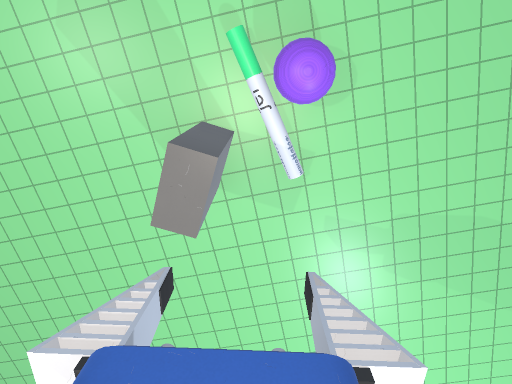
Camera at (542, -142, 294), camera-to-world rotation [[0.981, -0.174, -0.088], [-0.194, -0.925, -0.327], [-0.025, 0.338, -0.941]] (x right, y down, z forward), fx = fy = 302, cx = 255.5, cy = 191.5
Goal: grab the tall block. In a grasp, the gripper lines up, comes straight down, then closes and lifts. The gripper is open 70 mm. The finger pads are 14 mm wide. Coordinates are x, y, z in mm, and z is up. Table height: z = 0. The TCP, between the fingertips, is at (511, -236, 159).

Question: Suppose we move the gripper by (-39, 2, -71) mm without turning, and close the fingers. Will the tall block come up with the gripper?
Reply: No

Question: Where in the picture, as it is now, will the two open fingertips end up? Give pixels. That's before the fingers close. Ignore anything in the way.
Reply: (149, 227) and (241, 230)
